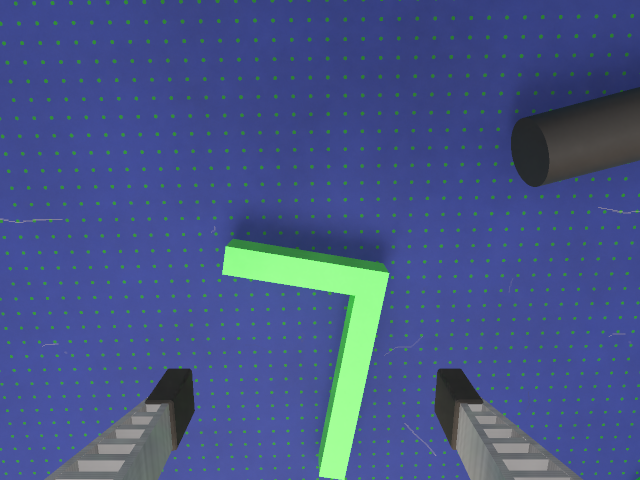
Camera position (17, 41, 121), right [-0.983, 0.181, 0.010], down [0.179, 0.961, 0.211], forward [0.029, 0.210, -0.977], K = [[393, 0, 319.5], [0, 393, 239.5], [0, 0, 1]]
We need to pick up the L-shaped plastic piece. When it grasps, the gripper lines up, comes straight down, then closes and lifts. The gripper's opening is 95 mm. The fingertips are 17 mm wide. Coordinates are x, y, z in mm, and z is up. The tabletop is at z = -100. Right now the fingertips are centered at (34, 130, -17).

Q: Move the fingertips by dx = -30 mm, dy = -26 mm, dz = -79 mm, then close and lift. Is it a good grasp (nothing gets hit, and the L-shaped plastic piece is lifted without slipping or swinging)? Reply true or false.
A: false

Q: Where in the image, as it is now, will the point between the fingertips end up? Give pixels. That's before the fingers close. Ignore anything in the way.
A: (357, 261)

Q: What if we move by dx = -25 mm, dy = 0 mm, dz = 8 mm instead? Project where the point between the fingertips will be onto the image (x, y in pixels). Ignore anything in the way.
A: (382, 392)

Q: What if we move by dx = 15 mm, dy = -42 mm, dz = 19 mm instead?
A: (246, 318)

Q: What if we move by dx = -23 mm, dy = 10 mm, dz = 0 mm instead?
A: (375, 404)

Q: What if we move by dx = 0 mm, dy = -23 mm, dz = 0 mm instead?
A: (304, 338)
